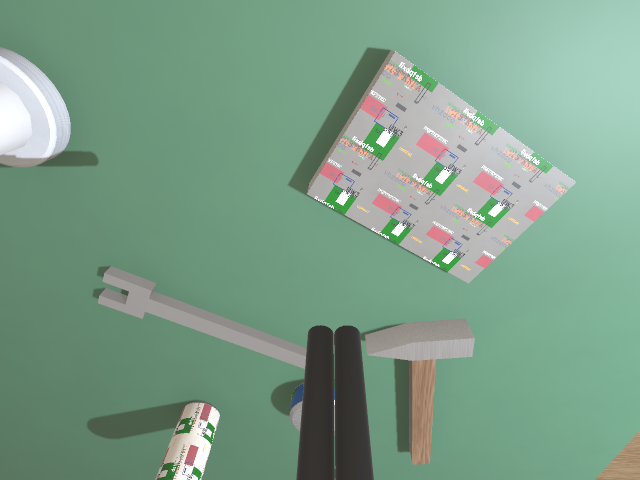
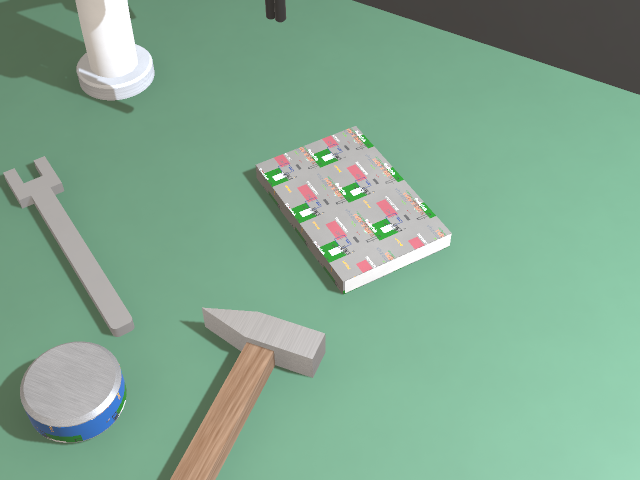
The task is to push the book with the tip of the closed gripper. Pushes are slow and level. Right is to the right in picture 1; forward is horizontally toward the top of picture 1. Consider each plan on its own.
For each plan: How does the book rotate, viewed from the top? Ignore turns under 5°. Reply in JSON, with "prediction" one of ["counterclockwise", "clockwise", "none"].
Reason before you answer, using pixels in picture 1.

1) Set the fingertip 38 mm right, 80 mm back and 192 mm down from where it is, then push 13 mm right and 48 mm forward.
Center of mass: (435, 183)
Path: (370, 243) to (389, 198)
Looking along the push, its line passes 31 mm left of the center of mass.
Pushing on the left turns it clockwise.
Answer: {"prediction": "clockwise"}

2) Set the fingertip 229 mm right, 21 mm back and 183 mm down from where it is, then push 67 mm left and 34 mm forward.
Center of mass: (435, 183)
Path: (603, 194) to (535, 153)
Looking along the push, its line passes 59 mm right of the center of mass.
Pushing on the right turns it counterclockwise.
Answer: {"prediction": "counterclockwise"}
